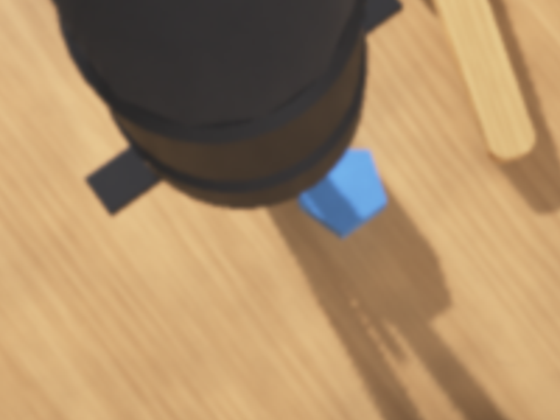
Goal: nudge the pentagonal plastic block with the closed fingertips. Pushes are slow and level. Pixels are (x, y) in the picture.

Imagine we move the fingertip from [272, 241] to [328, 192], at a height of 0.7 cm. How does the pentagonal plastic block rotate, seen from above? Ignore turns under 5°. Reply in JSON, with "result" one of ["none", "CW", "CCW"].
{"result": "CW"}
